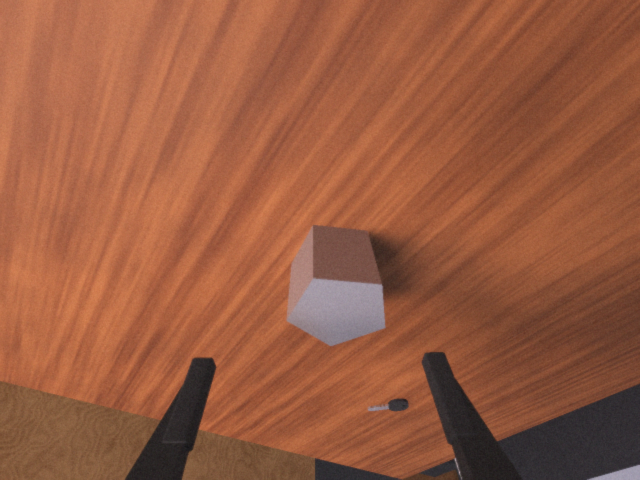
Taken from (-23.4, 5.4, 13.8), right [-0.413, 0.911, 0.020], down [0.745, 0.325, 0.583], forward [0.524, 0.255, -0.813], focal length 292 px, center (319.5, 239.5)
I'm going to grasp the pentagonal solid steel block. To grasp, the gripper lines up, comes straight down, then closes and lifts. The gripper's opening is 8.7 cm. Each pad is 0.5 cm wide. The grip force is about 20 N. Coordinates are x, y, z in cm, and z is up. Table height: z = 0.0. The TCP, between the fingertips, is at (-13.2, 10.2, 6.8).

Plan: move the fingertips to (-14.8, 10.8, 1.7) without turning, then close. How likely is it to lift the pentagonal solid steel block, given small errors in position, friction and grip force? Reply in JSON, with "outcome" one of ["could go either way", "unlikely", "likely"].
{"outcome": "could go either way"}

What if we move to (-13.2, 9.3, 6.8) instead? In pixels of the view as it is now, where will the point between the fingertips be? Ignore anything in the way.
(299, 354)

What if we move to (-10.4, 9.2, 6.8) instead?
(275, 387)

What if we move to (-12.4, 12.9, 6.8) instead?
(366, 381)

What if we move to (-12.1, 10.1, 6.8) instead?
(308, 372)

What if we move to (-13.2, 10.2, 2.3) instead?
(317, 284)

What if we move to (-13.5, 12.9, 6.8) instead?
(378, 369)

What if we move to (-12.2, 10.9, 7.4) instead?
(325, 389)
